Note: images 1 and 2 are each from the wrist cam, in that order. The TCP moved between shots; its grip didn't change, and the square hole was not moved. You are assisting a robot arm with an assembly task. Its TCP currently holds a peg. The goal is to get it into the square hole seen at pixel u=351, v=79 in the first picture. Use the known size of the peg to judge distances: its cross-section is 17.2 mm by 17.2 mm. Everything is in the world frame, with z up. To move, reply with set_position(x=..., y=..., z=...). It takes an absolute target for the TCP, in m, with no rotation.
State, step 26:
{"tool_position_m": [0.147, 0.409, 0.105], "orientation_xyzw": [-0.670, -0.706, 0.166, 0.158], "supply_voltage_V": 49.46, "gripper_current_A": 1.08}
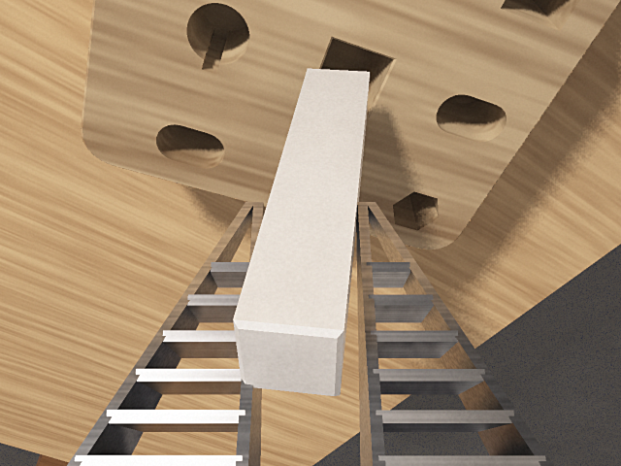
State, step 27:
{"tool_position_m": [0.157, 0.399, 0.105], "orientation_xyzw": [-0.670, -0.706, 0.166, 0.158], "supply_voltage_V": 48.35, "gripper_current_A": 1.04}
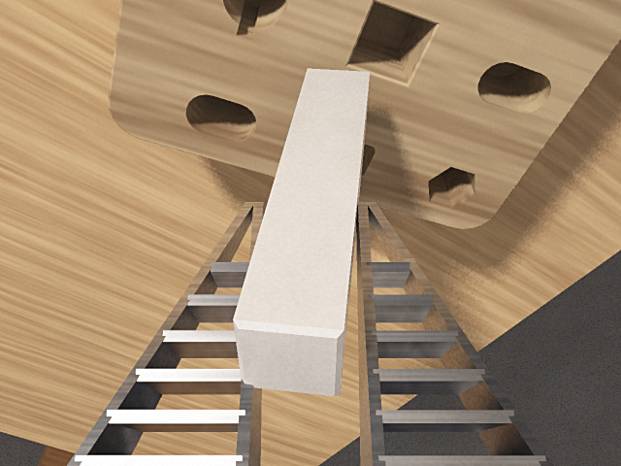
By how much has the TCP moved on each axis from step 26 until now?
[0.010, -0.010, 0.000]

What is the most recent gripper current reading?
1.04 A
